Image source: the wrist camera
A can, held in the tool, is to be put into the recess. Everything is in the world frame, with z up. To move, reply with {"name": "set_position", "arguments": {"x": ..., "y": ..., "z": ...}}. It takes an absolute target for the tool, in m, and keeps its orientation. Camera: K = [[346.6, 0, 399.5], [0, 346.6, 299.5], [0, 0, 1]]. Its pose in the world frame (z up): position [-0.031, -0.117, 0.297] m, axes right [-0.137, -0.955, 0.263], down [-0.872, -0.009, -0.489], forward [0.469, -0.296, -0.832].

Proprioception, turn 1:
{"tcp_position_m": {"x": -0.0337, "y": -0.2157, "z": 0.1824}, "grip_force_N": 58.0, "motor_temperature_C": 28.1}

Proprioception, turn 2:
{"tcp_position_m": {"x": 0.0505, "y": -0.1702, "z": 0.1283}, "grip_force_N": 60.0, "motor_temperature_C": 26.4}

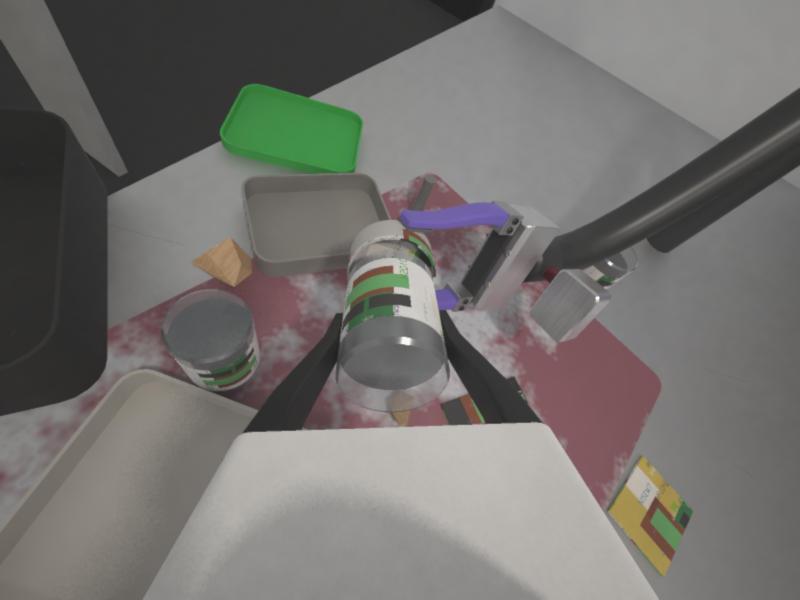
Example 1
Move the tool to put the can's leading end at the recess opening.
{"name": "set_position", "arguments": {"x": 0.0603, "y": -0.1736, "z": 0.1221}}
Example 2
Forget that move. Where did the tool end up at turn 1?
{"x": -0.0337, "y": -0.2157, "z": 0.1824}
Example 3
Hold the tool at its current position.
{"name": "set_position", "arguments": {"x": 0.0505, "y": -0.1702, "z": 0.1283}}
